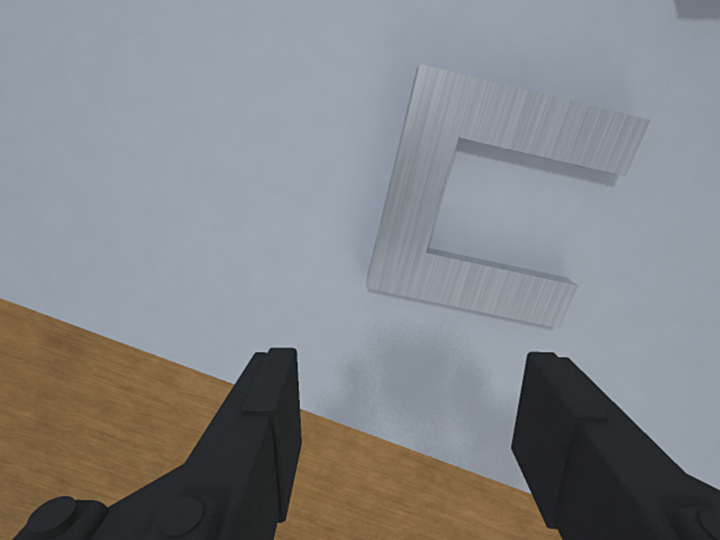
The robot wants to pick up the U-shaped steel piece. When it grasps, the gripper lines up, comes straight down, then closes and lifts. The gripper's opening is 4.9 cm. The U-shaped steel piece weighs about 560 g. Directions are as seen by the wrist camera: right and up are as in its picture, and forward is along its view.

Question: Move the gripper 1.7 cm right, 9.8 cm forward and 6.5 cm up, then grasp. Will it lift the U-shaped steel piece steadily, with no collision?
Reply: Yes

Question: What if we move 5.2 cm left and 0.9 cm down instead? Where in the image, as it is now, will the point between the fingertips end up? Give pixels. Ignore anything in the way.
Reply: (177, 440)

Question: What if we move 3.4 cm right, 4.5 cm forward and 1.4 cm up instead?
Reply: (491, 314)
